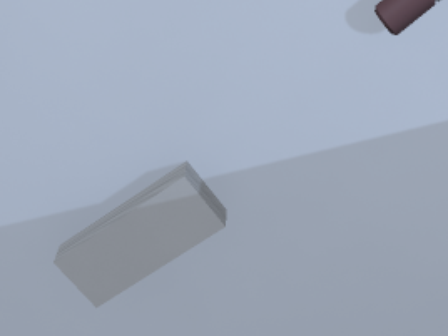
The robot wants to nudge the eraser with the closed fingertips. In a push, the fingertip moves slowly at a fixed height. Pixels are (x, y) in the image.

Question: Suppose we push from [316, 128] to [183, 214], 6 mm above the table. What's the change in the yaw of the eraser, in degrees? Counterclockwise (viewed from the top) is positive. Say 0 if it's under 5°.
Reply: 0
